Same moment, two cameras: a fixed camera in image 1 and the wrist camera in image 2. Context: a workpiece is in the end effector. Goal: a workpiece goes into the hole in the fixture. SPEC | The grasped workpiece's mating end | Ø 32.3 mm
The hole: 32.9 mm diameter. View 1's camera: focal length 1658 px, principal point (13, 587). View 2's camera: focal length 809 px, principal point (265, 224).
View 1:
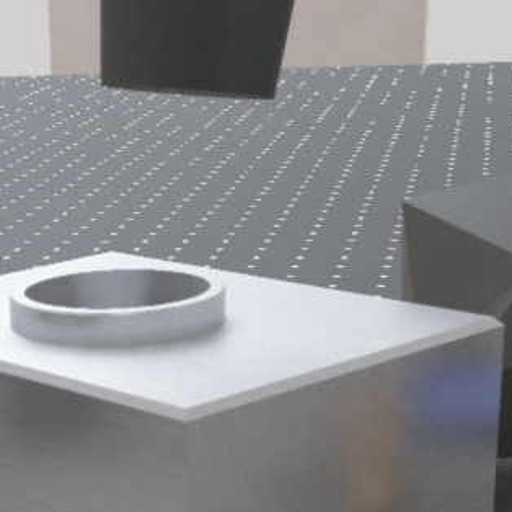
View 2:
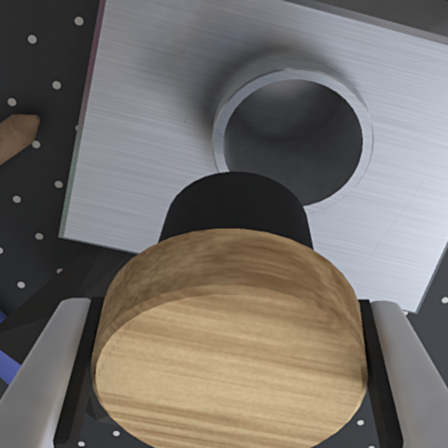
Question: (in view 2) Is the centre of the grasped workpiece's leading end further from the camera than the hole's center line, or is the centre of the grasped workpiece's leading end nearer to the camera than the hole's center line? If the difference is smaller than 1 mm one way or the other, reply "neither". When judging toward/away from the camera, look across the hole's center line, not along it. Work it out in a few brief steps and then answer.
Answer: View 2: leading end at (237, 228), hole at (293, 146)
View 1: leading end at (187, 92), hole at (116, 288)
Let g be the gap along the axis, d the offset away from view 2's camera, and s the offset to the right in view 2
s ≈ -13.2 mm
In view 2 it looks 14.7 mm out along the axis: 0.42 g + 0.9 d + 0.07 s = 14.7
In view 1 it looks 31.2 mm out along the axis: 0.98 g + 0.18 d + 0.1 s = 31.2
Solving: g = 32.8 mm, d = 2.1 mm
So: Further
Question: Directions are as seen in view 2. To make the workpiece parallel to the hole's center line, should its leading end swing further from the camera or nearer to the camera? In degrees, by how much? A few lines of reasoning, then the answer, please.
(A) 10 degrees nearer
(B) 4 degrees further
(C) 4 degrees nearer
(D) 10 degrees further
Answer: Leading end at (237, 228)
30 mm back along its center line: (231, 342)
If it were straight, that would be at (236, 319)
The difference has a component of 24.2 px further from the camera
At about 4.69 px/mm, that's 24.2 / 4.69 = 5.2 mm
Its rear end leans asin(5.2 / 30) = 10° that way, so its leading end points nearer to the camera
So: D
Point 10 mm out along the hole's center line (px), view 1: (115, 230)
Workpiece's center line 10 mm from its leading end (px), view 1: (193, 28)
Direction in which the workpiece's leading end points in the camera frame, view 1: [-0.08, 0.96, 0.26]
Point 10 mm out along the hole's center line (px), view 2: (295, 165)
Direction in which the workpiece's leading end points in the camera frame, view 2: [0.01, -0.65, 0.76]
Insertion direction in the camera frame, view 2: [-0.03, -0.50, 0.86]
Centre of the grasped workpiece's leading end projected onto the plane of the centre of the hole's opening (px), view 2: (237, 157)
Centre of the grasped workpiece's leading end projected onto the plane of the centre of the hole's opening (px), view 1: (189, 291)
